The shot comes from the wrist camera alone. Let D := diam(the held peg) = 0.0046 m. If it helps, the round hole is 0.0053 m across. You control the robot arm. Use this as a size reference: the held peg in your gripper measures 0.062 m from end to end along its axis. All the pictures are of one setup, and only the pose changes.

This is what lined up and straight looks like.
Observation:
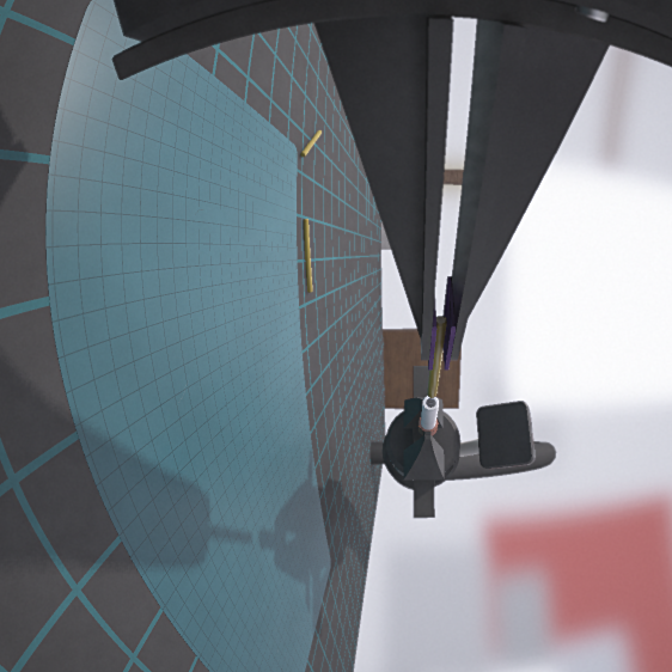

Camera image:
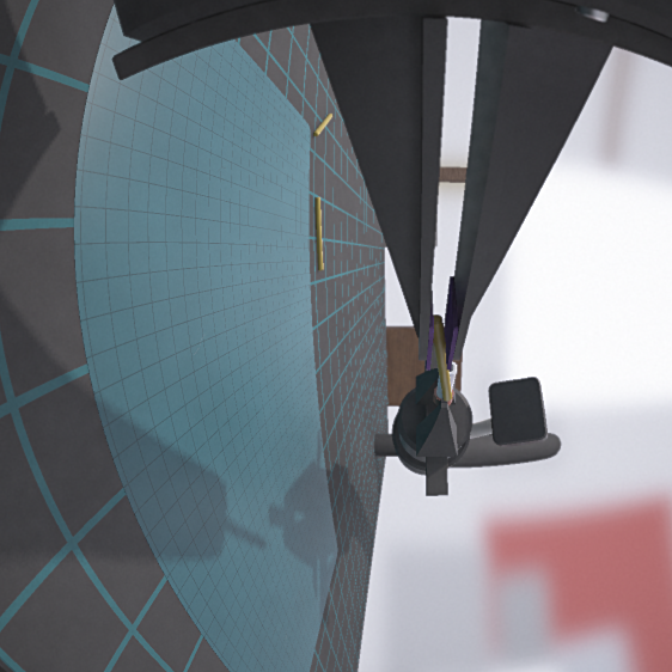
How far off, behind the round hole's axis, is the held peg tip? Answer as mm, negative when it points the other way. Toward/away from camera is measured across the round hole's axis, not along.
-17
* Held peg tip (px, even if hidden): (447, 397)

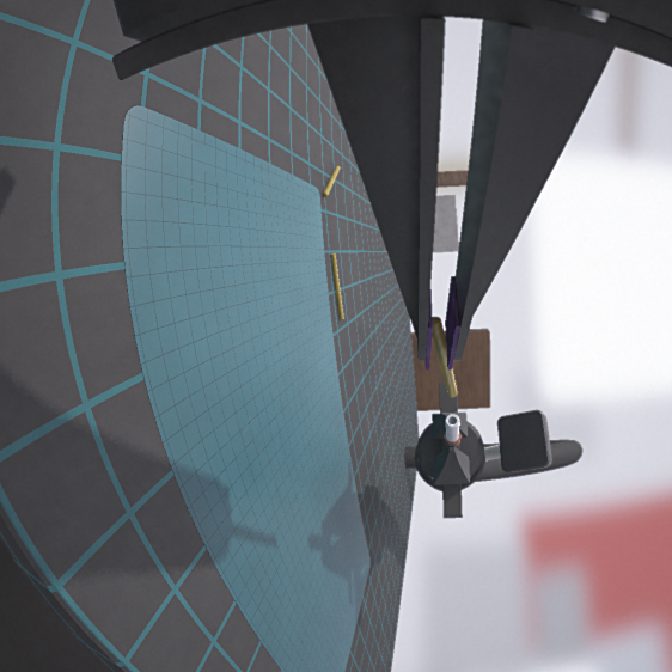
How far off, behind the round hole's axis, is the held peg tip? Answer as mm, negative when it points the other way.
-2
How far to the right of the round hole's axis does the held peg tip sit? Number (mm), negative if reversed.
0
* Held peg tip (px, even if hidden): (452, 393)

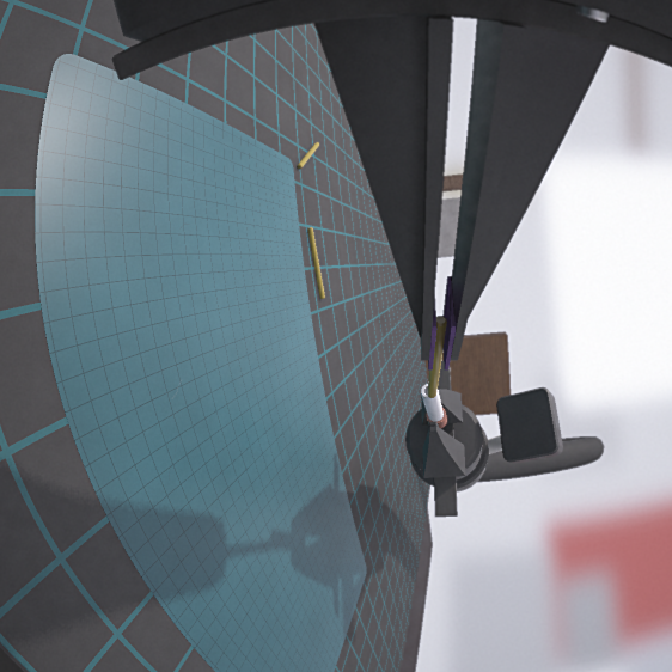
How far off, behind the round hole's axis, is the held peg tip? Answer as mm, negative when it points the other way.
-3
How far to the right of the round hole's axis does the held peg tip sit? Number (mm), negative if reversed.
1
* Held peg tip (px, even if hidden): (431, 394)

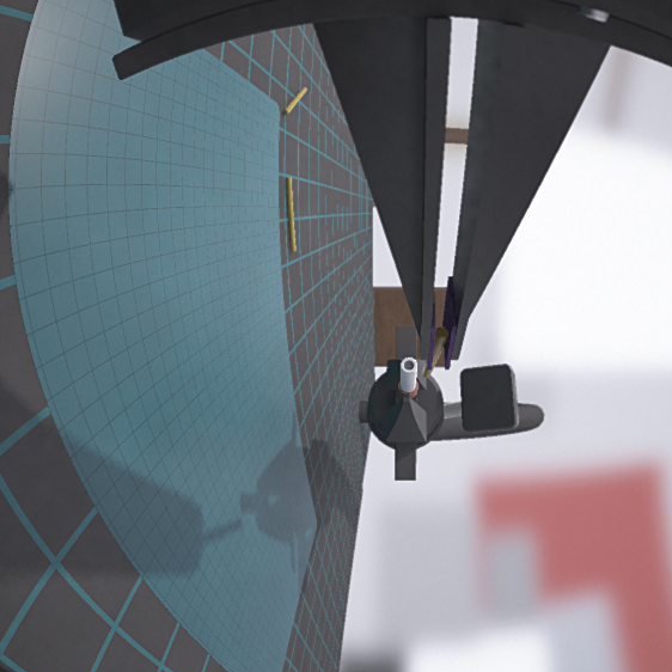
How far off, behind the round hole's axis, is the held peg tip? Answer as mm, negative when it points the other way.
-4
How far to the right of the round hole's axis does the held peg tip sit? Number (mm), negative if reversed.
9
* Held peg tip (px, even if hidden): (426, 373)

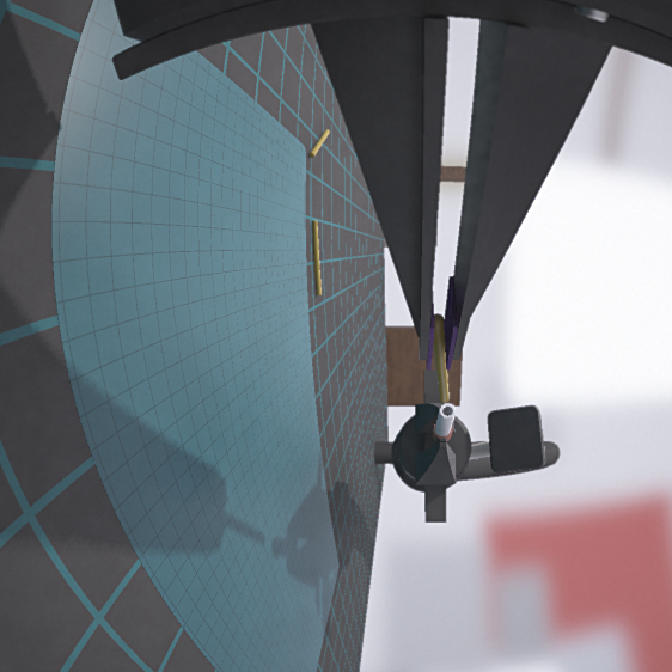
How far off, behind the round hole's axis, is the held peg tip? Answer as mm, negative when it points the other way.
1
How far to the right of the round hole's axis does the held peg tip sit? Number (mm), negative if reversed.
-3
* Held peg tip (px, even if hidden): (444, 399)

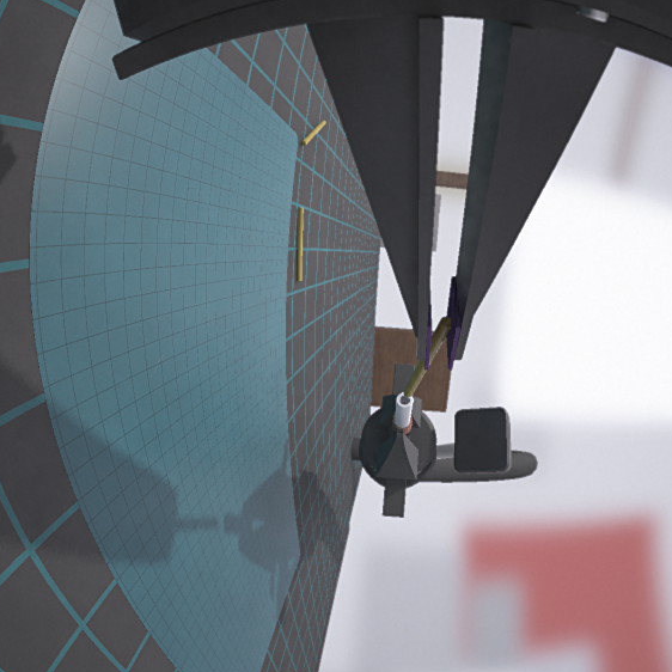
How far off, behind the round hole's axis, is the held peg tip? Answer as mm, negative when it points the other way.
0
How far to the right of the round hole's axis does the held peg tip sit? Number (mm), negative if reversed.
1
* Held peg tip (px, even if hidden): (407, 393)

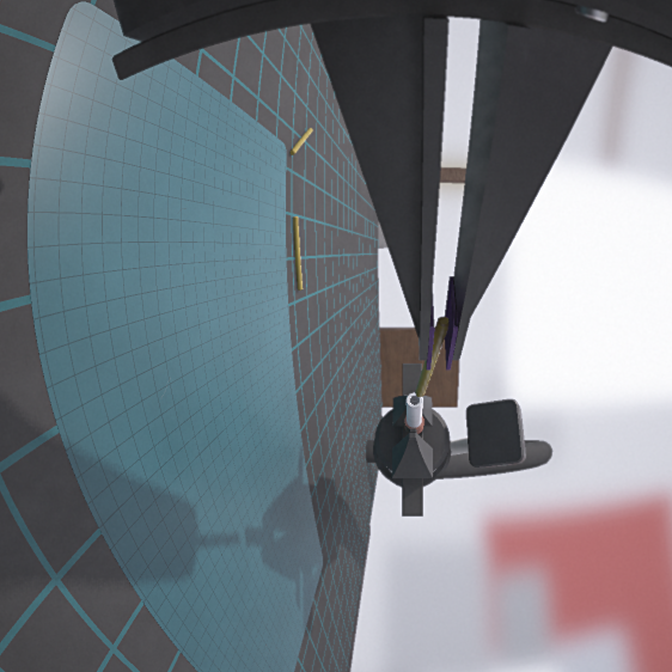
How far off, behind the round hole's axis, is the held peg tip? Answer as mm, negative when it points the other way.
0
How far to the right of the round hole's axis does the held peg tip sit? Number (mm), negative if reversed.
2
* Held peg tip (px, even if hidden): (419, 393)
